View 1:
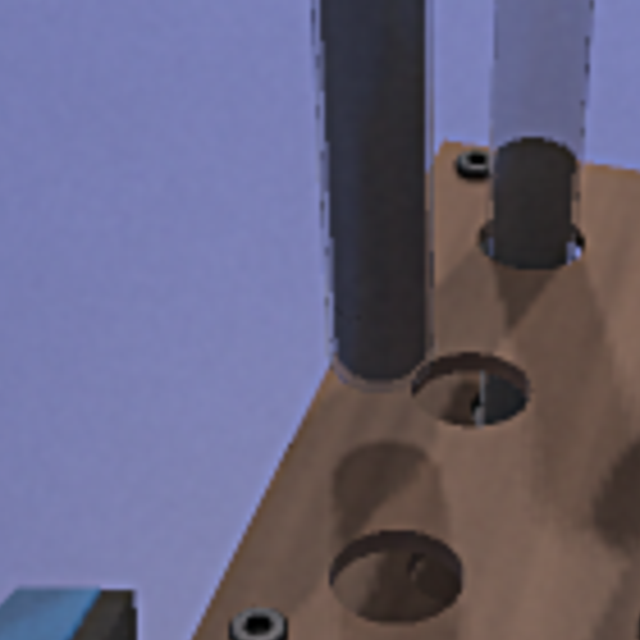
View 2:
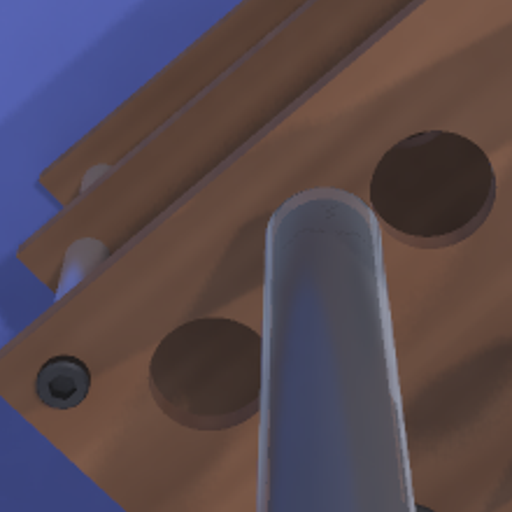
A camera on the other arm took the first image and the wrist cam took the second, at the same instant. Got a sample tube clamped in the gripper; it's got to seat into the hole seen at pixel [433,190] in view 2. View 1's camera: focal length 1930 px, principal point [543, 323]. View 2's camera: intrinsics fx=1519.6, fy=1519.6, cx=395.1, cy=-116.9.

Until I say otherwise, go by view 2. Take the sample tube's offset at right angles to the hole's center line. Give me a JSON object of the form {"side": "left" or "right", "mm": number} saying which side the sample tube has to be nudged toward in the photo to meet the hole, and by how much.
{"side": "right", "mm": 10.7}

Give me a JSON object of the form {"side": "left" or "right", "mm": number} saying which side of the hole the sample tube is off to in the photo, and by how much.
{"side": "left", "mm": 10.7}

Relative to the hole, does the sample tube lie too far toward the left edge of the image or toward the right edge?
It lies too far toward the left edge.

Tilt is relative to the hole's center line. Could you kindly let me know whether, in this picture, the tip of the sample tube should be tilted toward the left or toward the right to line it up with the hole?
The tip should be tilted toward the left.
